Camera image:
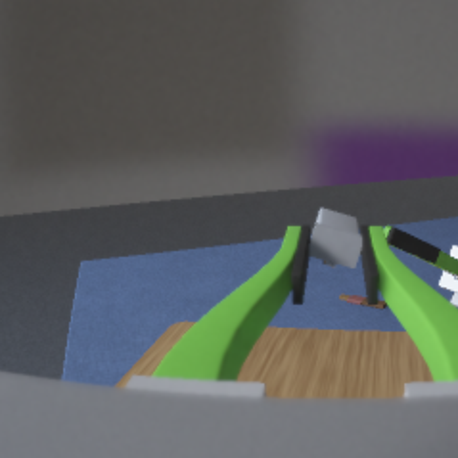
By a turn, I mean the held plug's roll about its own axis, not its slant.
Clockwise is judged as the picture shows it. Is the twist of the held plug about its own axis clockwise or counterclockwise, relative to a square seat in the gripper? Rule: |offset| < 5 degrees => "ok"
Clockwise

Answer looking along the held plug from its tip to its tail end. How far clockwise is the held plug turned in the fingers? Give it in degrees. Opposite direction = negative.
-17

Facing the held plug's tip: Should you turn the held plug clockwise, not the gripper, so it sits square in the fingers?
Yes
